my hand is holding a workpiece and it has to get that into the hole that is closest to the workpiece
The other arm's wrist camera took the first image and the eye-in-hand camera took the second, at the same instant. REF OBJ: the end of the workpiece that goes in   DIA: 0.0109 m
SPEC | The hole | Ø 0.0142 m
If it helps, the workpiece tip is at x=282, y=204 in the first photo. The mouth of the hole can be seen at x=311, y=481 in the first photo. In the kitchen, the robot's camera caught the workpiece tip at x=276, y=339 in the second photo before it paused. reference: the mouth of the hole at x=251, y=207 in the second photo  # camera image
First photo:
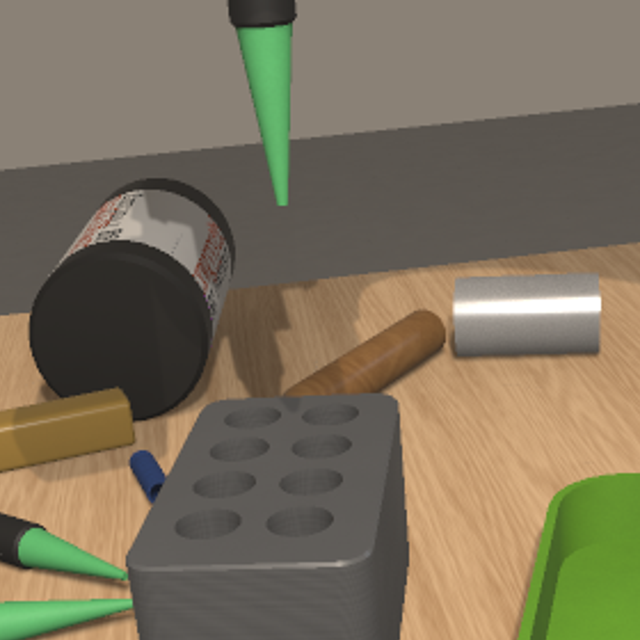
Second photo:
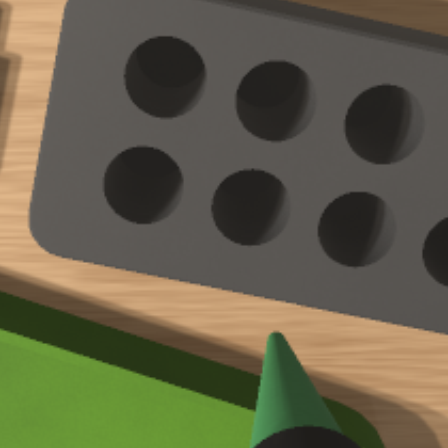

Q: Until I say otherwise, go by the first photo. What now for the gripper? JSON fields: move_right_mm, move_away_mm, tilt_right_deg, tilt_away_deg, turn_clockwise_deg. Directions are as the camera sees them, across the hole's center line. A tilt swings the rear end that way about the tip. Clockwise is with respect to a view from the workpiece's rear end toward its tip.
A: {"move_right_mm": 0.0, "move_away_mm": -0.4, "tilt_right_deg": 0, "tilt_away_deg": 0, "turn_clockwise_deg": 0}
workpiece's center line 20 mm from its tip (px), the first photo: x=272, y=103
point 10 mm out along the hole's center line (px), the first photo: x=306, y=440
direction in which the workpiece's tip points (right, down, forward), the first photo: [0.08, 0.90, 0.42]
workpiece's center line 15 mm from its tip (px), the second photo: x=286, y=392
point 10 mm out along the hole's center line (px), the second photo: x=253, y=223
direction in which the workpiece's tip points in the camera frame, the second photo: [-0.03, -0.27, 0.96]
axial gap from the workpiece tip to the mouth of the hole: 62 mm
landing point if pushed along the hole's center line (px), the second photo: x=253, y=207
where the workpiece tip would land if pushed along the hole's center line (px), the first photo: x=311, y=480
